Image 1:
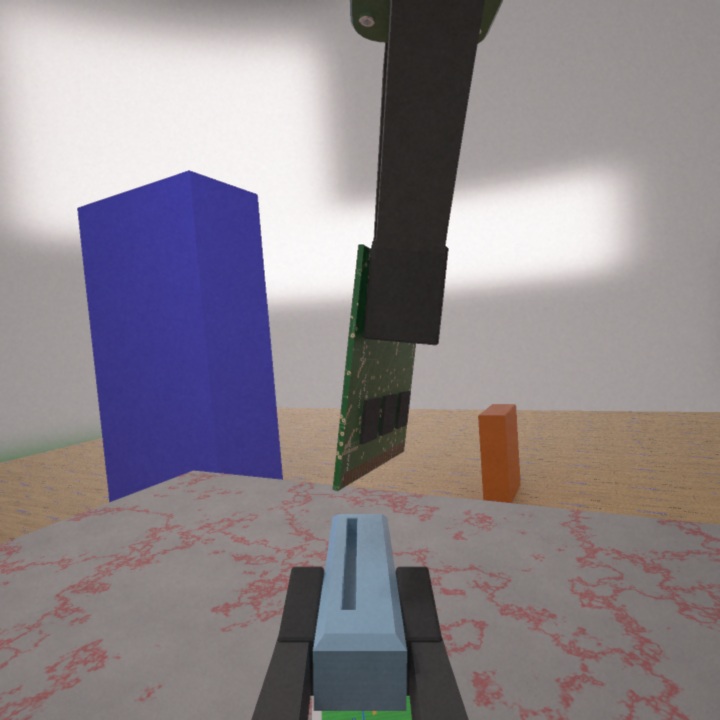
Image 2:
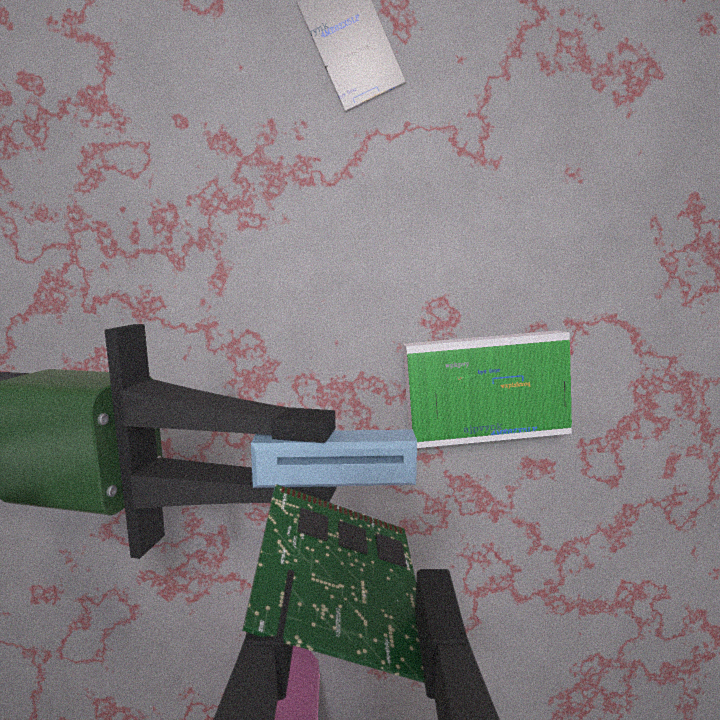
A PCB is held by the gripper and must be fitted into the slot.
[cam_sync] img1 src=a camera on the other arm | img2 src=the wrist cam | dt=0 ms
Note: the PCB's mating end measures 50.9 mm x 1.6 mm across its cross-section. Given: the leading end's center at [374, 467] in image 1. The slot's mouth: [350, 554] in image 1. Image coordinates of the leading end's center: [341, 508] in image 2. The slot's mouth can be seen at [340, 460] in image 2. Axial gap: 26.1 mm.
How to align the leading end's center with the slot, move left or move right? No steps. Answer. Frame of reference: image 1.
left
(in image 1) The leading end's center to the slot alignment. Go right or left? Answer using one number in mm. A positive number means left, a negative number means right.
+6.9
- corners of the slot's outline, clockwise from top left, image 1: [347, 517], [357, 517], [355, 609], [341, 609]
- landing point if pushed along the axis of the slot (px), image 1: [374, 554]
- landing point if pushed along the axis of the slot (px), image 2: [341, 476]
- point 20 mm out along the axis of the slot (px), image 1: [350, 488]
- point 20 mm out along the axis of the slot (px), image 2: [340, 482]
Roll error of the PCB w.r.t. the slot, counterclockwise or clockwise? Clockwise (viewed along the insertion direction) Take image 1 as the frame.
clockwise
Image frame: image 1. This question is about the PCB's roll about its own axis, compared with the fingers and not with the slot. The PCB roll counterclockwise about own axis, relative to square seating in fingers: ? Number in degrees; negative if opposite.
-24
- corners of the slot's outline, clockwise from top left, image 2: [276, 457], [403, 455], [403, 463], [277, 465]
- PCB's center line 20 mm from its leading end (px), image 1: [381, 400]
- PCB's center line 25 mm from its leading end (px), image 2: [341, 556]
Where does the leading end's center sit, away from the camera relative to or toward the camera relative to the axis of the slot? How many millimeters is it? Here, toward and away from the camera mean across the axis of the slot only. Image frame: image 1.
0.4 mm away
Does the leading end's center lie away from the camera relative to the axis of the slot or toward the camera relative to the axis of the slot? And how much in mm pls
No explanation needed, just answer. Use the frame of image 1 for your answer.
0.4 mm away
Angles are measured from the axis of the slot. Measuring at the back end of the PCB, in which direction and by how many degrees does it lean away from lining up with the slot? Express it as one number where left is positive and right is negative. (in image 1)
-6°
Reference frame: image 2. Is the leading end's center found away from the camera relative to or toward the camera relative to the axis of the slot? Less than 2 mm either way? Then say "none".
away
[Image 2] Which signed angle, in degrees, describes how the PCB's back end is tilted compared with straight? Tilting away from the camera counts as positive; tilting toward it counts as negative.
+6°
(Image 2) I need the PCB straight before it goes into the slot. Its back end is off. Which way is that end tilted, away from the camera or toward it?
Away from the camera.
